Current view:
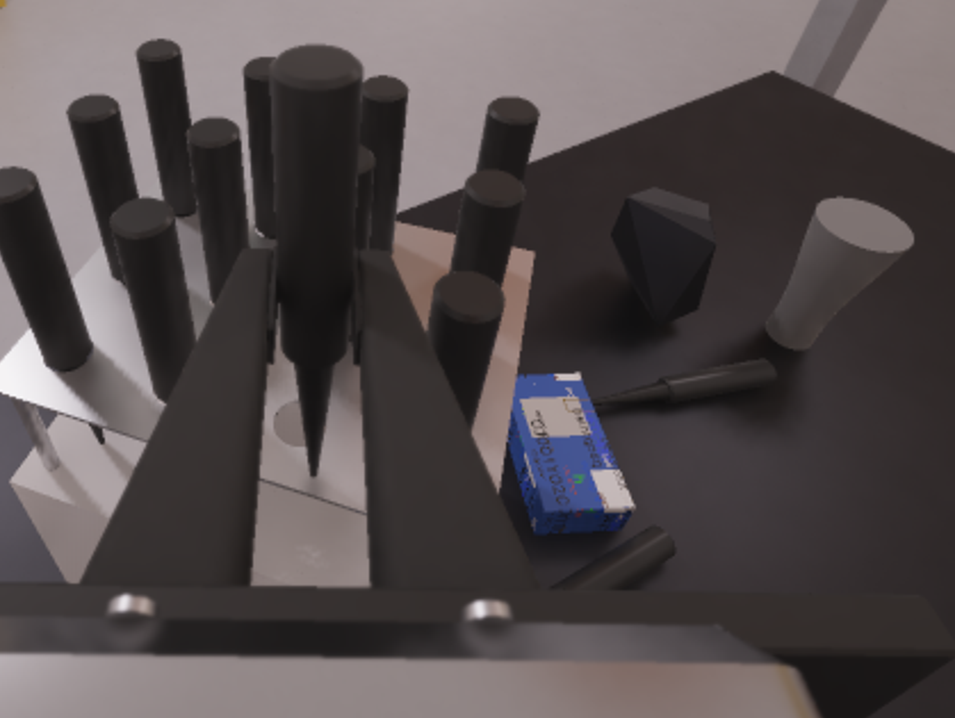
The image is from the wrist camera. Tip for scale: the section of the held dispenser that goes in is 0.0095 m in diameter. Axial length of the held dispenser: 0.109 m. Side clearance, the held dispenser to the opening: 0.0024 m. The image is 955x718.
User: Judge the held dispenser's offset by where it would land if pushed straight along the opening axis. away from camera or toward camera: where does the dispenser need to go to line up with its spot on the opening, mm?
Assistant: away from camera, 15.3 mm
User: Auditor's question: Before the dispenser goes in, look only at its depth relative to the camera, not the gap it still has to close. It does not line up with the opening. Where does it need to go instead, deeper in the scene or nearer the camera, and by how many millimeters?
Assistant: Deeper in the scene, 15.3 mm
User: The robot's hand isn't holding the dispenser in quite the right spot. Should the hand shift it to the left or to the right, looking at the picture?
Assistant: It should shift it to the left.
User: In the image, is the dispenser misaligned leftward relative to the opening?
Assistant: No
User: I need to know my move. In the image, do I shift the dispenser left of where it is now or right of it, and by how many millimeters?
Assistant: Left of it, 3.2 mm
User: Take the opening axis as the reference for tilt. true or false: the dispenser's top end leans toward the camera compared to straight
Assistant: false
